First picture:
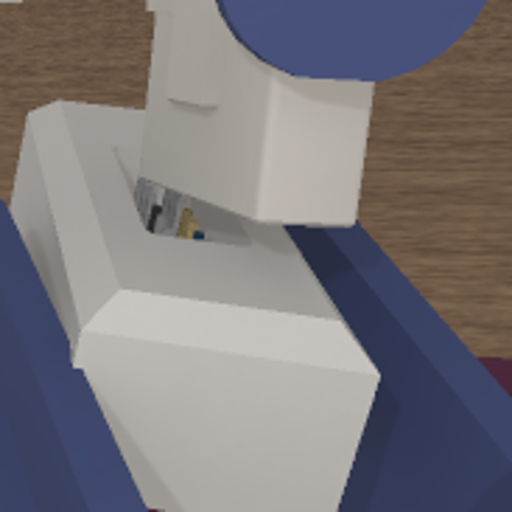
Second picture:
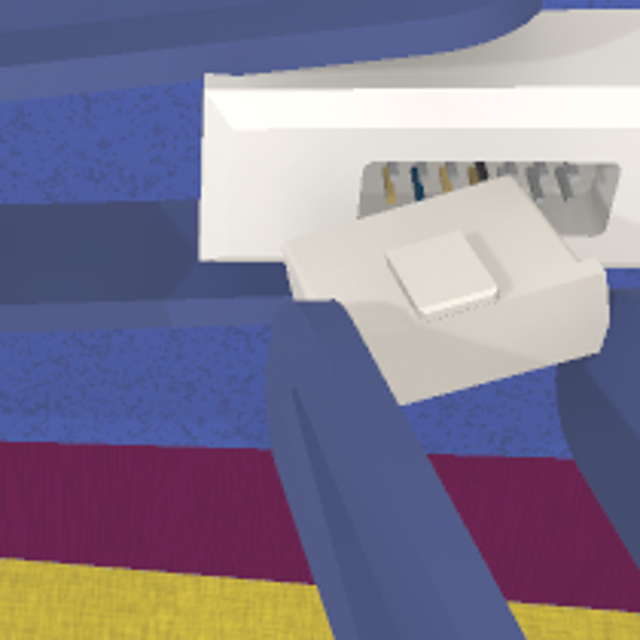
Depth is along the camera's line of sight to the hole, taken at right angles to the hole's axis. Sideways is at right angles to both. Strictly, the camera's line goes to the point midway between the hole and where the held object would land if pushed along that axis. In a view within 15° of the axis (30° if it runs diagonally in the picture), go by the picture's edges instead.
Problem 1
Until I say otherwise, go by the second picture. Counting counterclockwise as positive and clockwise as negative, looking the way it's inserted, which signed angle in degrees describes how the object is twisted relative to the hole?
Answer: 13°

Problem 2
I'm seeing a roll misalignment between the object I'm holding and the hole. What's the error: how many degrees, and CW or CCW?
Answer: 13° CCW

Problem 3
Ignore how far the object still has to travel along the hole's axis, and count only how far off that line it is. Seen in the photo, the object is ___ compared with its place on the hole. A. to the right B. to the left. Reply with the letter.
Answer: B

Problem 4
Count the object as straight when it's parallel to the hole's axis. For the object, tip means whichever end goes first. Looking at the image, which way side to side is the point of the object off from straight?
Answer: Left

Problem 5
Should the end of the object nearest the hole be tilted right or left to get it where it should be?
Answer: right

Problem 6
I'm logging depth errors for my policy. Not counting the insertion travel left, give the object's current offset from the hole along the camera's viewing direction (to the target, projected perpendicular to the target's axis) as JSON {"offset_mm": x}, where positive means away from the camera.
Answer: {"offset_mm": 0.9}

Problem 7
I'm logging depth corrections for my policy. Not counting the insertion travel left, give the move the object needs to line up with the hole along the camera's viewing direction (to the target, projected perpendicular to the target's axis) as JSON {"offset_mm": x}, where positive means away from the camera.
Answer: {"offset_mm": -0.9}

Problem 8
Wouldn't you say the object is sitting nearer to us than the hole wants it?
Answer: No

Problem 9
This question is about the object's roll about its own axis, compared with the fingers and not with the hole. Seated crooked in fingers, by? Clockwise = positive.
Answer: -18°
